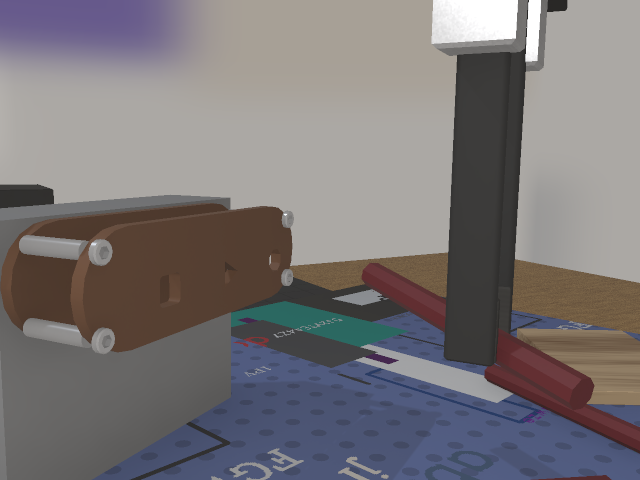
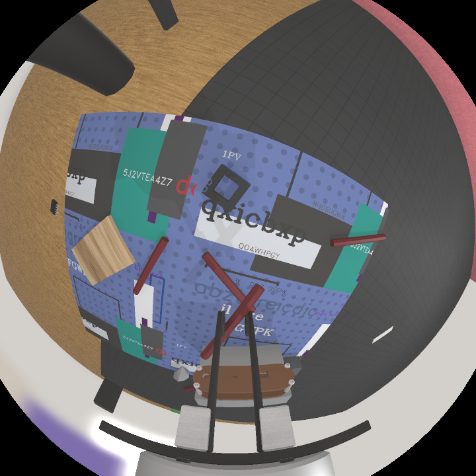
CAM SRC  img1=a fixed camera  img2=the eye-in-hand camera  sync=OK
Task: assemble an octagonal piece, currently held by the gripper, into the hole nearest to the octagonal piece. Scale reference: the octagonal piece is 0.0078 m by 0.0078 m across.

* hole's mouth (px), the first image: (275, 260)
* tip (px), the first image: (371, 273)
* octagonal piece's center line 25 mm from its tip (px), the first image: (418, 300)
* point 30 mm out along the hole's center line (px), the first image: (350, 267)
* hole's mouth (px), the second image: (205, 374)
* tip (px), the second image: (204, 356)
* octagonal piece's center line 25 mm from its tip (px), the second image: (218, 340)
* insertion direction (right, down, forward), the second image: [0.00, 0.95, 0.30]
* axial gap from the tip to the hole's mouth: 39.0 mm
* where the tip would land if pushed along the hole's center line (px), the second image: (208, 374)
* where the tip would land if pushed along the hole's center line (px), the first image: (271, 263)
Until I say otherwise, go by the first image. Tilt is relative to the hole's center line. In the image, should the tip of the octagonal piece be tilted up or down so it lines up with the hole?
down
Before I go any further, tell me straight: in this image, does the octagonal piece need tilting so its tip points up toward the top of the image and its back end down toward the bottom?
No
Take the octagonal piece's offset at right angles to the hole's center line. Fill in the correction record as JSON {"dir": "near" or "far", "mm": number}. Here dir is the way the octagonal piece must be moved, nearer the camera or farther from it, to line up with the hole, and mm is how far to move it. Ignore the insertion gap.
{"dir": "far", "mm": 2.7}
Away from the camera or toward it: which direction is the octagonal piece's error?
Toward the camera.
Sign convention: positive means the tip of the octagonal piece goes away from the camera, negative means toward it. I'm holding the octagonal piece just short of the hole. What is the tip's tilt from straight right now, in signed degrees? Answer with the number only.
31
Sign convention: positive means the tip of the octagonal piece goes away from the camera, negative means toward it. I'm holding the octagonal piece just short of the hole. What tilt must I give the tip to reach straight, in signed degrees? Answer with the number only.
-31
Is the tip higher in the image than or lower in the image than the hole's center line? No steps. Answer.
lower
